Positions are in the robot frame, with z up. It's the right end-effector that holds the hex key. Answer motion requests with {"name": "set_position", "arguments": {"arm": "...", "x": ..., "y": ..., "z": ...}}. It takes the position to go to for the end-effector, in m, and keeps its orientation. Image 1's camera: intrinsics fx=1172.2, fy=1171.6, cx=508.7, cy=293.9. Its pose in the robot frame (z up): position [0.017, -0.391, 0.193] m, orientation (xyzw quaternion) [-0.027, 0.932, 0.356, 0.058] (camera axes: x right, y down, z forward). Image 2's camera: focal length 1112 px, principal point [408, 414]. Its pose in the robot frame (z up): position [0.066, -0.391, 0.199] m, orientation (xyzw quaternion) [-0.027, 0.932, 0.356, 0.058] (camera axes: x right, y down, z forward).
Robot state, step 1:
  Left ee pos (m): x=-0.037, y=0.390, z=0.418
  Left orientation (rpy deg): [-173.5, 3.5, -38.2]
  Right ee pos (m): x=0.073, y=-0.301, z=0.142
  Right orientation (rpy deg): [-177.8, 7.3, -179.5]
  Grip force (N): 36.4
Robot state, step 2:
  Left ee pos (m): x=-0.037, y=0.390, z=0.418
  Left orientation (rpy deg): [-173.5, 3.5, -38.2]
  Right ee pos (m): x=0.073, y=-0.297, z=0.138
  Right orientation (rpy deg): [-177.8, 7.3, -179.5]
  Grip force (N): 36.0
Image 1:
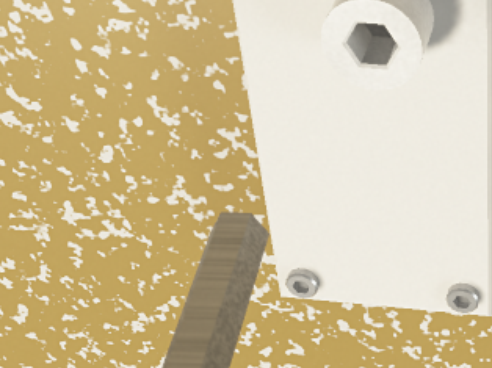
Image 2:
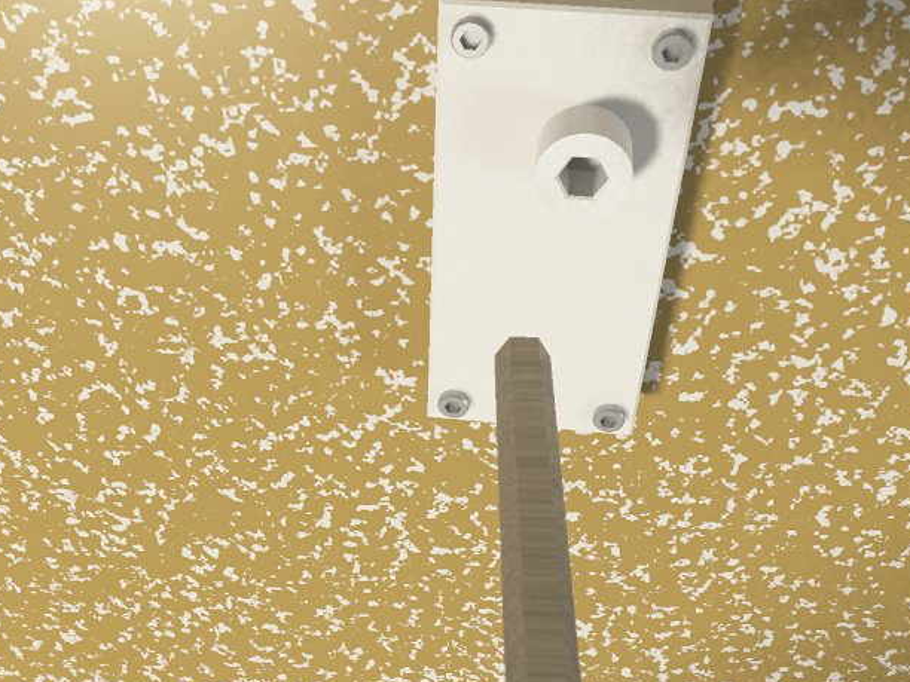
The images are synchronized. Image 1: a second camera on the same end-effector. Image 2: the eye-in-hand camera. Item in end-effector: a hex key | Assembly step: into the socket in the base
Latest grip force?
36.0 N
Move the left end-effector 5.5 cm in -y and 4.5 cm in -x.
{"name": "set_position", "arguments": {"arm": "left", "x": -0.082, "y": 0.335, "z": 0.418}}
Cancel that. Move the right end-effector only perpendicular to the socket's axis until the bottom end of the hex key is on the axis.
{"name": "set_position", "arguments": {"arm": "right", "x": 0.066, "y": -0.299, "z": 0.138}}
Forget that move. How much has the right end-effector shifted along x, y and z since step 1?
x=0.000, y=0.004, z=-0.004
